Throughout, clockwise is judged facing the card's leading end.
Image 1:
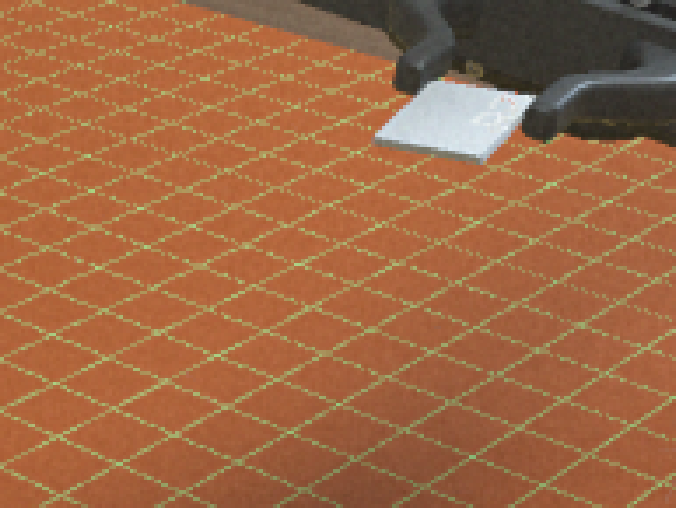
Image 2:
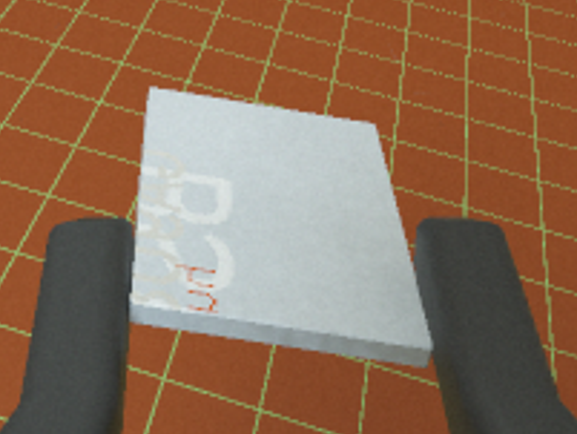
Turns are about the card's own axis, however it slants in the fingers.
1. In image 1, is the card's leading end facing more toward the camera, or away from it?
Toward
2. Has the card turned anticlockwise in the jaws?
Yes
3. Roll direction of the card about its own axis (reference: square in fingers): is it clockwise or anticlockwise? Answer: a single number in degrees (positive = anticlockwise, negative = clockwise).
10
